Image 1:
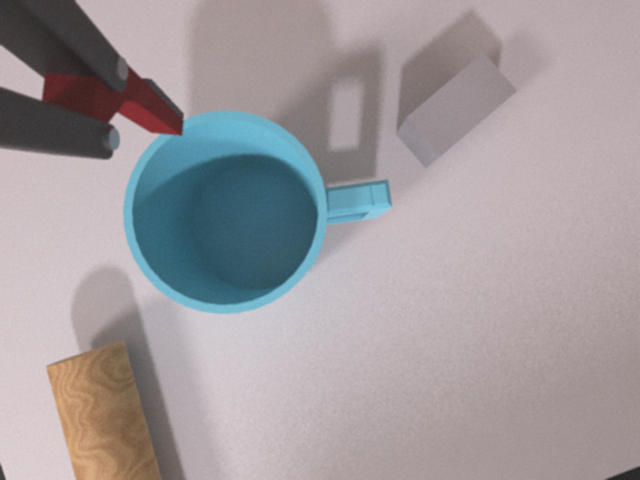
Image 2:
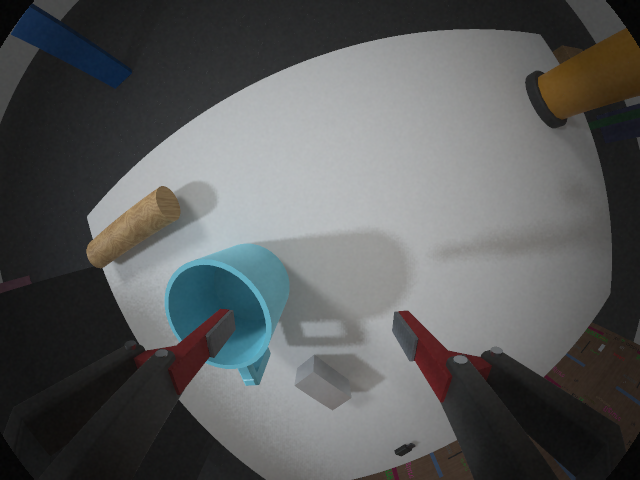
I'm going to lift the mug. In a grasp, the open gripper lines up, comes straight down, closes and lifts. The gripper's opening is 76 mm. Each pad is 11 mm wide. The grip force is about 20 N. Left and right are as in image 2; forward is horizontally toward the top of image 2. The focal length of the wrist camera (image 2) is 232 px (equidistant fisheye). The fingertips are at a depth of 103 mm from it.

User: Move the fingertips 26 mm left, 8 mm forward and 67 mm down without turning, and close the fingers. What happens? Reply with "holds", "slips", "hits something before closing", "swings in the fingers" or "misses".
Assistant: holds
